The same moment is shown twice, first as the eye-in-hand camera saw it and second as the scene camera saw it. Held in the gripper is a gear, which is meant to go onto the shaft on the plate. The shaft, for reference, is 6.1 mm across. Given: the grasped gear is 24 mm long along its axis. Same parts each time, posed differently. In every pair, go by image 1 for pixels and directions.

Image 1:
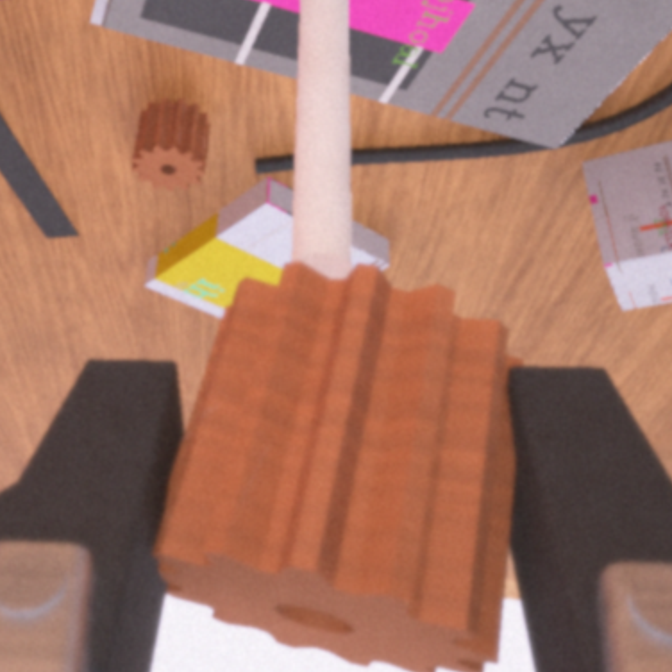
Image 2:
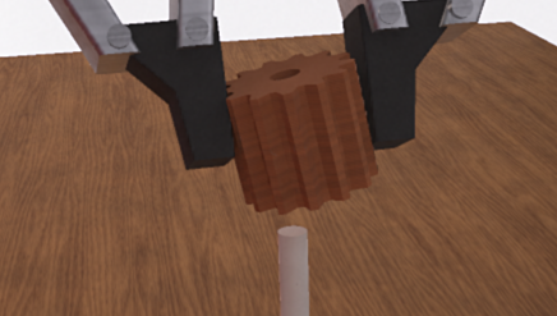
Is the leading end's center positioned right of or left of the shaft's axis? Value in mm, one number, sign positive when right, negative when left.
4.6
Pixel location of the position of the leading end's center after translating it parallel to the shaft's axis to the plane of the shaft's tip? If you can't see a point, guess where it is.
(367, 262)
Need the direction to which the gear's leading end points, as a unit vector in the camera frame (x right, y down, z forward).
[0.25, -0.76, 0.60]
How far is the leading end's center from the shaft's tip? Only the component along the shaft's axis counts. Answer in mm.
9.0 mm

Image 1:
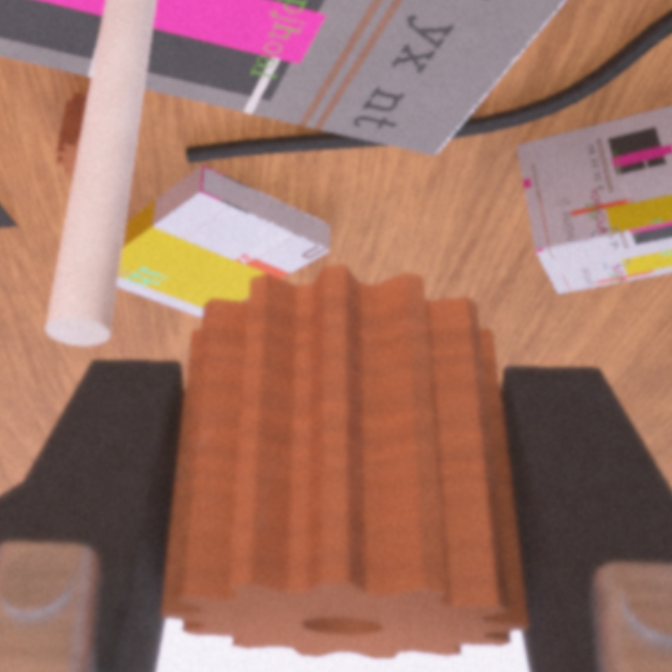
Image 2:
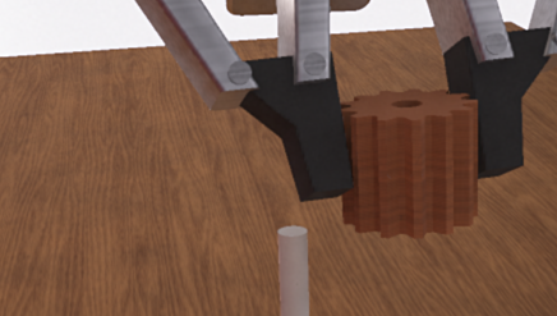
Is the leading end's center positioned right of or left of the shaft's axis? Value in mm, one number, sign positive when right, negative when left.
24.7
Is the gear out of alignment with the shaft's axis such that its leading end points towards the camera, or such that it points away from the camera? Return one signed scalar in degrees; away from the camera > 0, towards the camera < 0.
1.6
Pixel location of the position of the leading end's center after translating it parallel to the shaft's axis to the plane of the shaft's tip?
(340, 335)
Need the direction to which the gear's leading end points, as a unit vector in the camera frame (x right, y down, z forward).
[0.05, -0.78, 0.62]
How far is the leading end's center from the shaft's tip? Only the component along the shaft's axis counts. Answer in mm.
0.7 mm

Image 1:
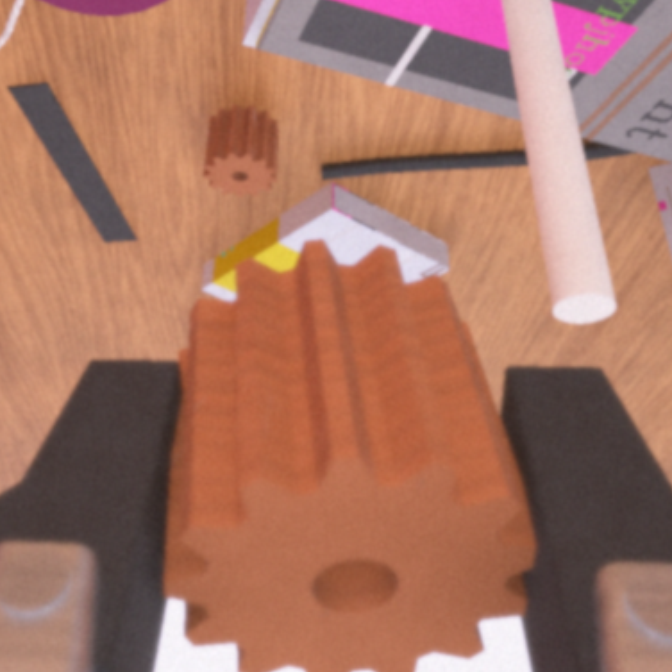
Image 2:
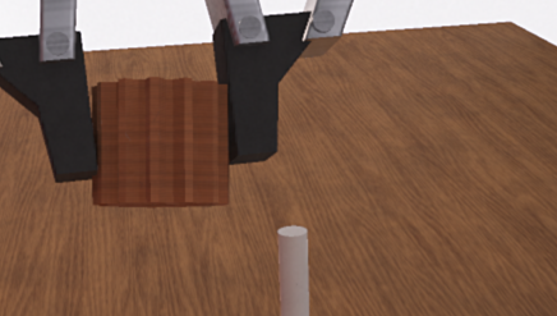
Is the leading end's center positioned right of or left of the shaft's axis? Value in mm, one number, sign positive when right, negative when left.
-25.6
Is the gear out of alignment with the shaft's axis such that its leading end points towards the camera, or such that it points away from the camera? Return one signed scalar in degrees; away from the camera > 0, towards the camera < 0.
19.7
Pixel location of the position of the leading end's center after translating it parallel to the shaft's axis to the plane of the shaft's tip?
(324, 287)
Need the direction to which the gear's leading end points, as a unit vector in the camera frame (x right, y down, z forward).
[-0.04, -0.51, 0.86]
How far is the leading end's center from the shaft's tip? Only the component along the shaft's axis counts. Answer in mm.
7.4 mm

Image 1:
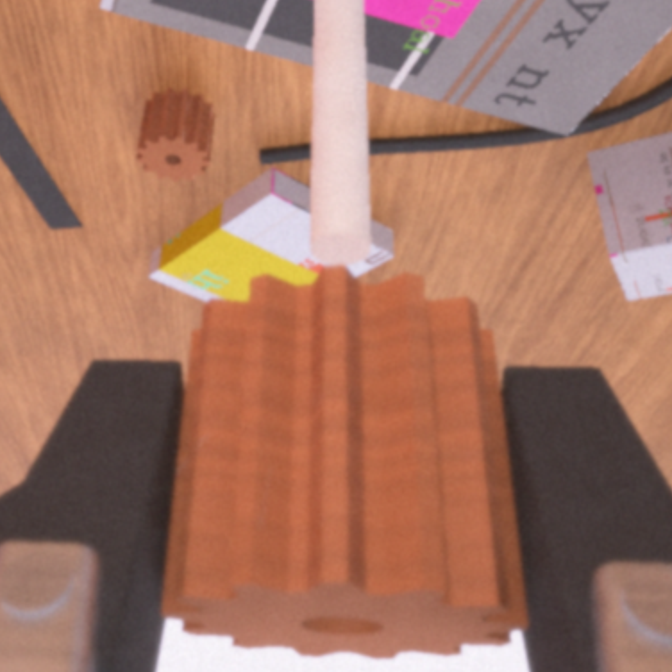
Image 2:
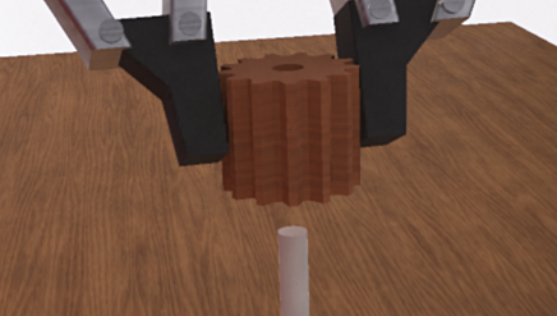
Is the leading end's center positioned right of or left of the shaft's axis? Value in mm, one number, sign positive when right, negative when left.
0.0
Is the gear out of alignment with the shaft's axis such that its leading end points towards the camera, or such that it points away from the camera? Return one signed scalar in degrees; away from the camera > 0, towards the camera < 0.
0.0
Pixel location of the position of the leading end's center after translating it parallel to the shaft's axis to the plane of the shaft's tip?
(340, 249)
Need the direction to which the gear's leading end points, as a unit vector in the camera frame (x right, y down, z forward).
[0.05, -0.78, 0.62]
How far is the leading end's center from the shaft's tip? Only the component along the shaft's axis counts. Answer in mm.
10.2 mm

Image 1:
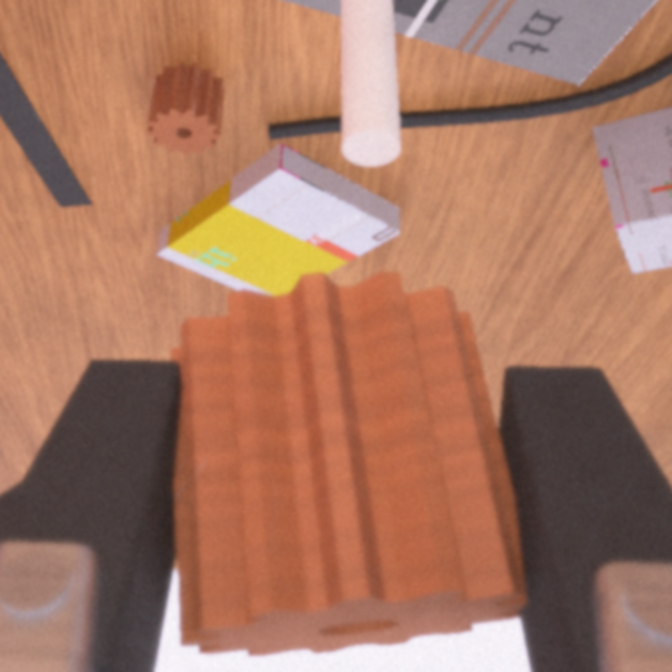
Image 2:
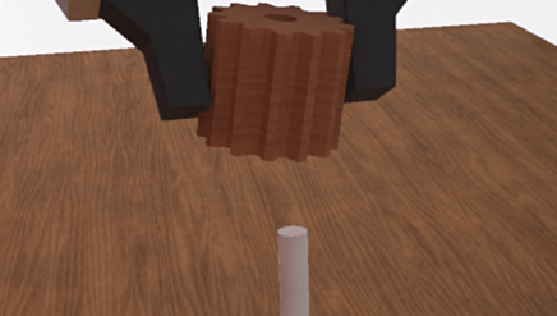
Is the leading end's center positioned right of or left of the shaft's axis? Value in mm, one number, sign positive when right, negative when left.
-5.2
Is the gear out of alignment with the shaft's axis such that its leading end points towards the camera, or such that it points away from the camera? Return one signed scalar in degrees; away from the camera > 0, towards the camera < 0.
-3.4
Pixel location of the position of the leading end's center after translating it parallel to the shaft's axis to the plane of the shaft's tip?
(322, 163)
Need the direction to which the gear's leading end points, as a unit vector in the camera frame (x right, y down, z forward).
[-0.09, -0.81, 0.58]
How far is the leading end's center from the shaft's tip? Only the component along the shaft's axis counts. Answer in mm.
20.9 mm
